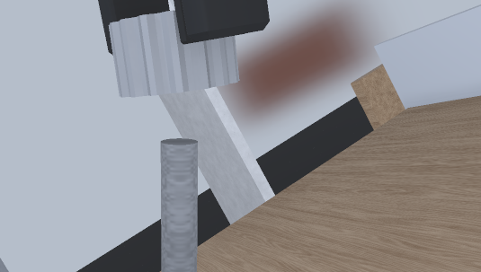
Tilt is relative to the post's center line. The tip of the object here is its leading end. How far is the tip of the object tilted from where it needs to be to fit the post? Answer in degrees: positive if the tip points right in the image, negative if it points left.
+7°
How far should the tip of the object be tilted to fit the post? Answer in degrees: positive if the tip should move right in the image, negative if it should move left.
-7°
